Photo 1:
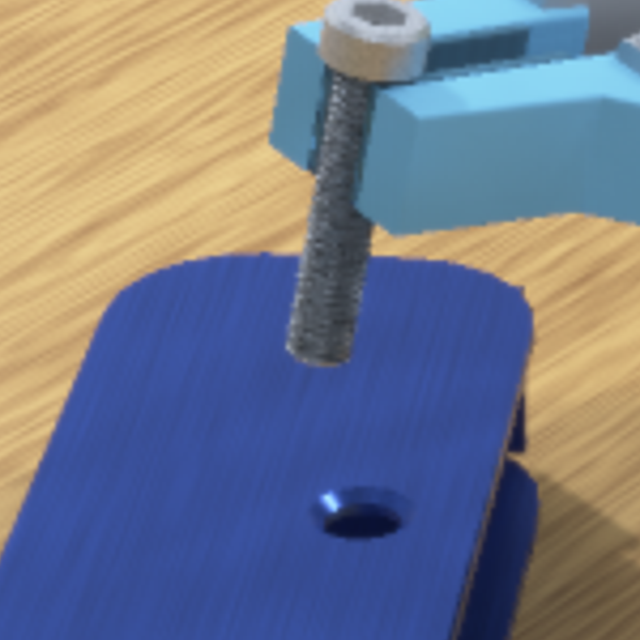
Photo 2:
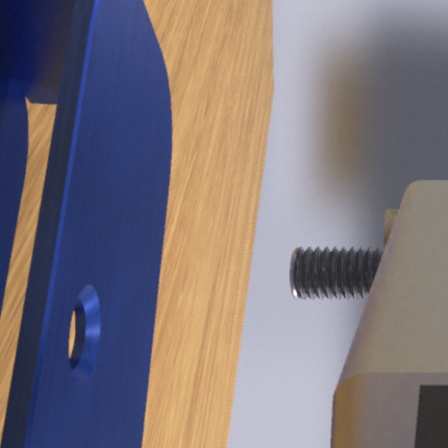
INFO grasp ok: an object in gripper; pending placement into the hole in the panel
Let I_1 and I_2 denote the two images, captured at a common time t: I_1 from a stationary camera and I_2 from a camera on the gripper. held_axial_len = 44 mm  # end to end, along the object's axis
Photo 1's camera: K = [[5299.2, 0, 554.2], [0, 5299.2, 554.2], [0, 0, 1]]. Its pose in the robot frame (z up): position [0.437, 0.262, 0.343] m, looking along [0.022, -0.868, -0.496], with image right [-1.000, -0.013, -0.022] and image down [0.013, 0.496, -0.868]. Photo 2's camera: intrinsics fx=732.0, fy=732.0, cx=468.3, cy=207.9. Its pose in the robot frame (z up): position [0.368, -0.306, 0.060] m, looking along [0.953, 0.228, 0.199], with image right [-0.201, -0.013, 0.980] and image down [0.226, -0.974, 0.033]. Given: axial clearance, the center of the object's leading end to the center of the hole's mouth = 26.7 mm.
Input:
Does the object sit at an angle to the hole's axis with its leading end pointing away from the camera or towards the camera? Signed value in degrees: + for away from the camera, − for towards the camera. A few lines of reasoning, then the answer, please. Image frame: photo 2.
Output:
If it were straight, the object would be seen about 88° from end-on
It's seen about 77° from end-on
Its back end leans 88 - 77 = 11° towards the camera, so its leading end points away from the camera
Answer: +11
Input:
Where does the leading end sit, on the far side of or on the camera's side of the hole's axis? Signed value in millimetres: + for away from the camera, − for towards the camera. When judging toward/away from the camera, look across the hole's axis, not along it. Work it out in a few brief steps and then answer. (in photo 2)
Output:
Photo 2: leading end at (295, 273), hole at (85, 334)
Photo 1: leading end at (318, 352), hole at (362, 512)
Let g be the gap along the axis, d the offset away from photo 2's camera, and s the offset downward in photo 2
s ≈ -8.7 mm
In photo 2 it looks 26.9 mm out along the axis: 0.96 g + 0.27 d + 0.01 s = 26.9
In photo 1 it looks -4.3 mm across the axis (right is positive): -1.0 d - 0.03 s = -4.3
Solving: g = 26.8 mm, d = 4.6 mm
Answer: +4.6
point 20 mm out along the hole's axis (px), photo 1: (355, 366)
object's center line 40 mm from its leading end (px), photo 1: (373, 44)
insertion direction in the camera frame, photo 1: [0.02, 0.87, 0.50]
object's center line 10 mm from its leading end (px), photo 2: (363, 273)
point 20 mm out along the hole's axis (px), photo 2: (242, 334)
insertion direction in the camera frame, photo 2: [-0.98, -0.03, -0.20]
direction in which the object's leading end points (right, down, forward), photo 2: [-1.00, 0.00, 0.00]
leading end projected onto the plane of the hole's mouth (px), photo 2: (100, 270)
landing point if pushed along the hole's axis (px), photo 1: (328, 550)
